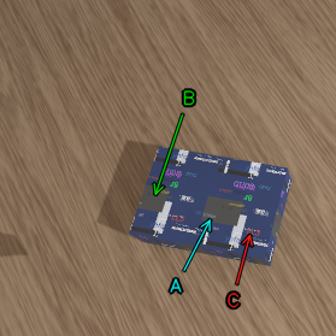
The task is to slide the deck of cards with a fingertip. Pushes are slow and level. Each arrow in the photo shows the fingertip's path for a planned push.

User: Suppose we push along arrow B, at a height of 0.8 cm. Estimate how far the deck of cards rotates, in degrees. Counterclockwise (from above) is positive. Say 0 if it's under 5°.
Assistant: 38

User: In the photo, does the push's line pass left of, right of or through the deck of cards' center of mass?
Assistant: Left of it

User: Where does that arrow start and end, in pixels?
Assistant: From (182, 114) to (155, 194)
